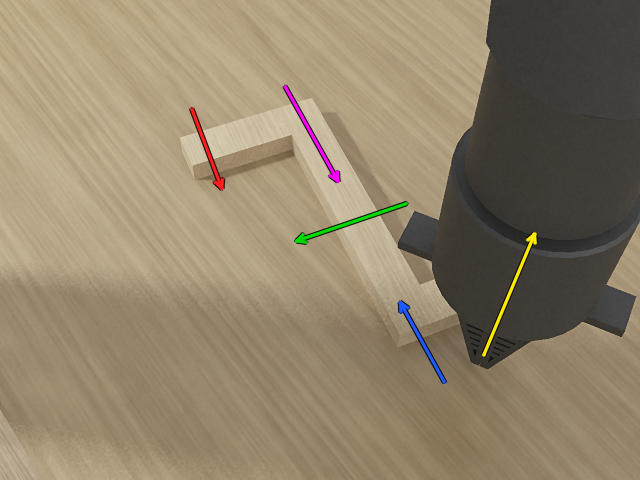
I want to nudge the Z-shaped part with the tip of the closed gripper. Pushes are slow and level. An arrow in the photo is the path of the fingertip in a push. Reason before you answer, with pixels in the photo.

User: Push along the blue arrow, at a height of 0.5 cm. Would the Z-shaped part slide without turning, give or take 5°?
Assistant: Center of mass: (351, 212)
Path: (444, 382) to (400, 302)
The line of the push goes through the center of mass.
That leaves almost no lever to turn it.
Answer: Yes.
